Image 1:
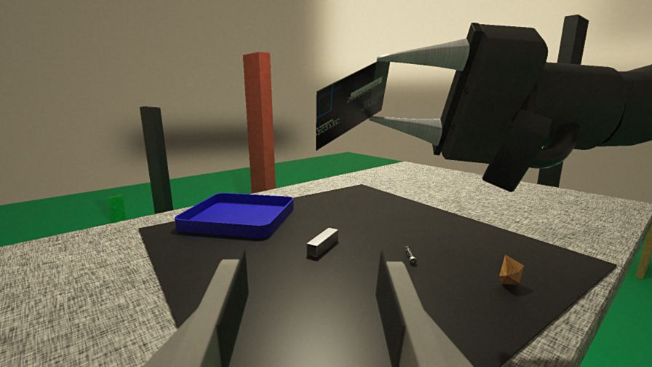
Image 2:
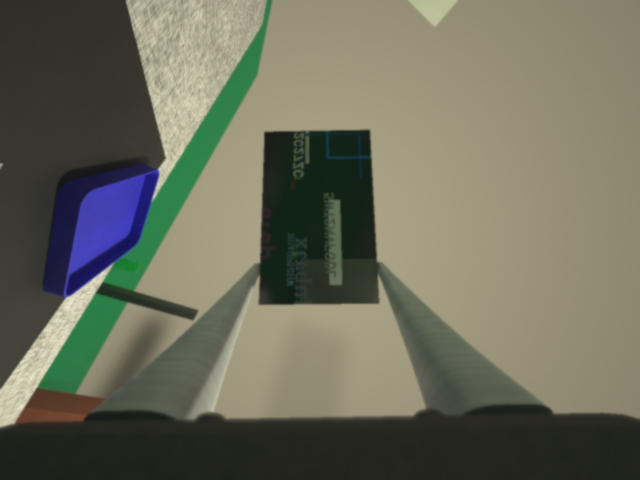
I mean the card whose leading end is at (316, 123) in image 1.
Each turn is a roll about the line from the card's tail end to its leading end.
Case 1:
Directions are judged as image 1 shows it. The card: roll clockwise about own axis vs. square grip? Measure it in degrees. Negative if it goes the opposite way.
1
